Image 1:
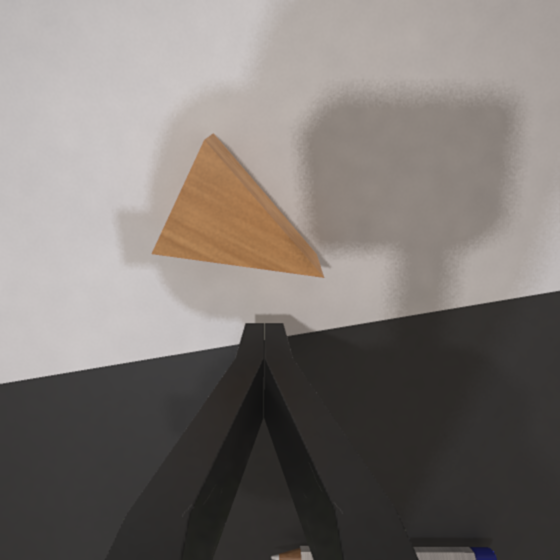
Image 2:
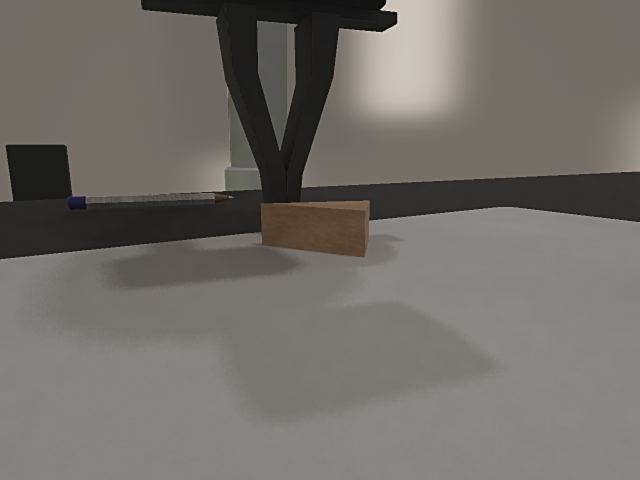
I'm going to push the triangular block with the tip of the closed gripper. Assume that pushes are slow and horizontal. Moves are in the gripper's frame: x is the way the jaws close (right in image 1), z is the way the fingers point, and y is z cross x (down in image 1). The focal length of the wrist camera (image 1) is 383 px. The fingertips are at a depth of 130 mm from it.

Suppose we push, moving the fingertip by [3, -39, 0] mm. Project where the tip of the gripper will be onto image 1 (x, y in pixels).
[276, 243]

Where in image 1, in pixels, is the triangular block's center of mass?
[231, 218]

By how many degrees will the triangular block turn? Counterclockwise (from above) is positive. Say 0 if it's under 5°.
37

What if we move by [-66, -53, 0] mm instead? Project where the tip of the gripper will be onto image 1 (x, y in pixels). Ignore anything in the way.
[21, 193]

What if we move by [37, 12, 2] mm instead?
[366, 374]

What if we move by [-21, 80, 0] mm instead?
[214, 504]
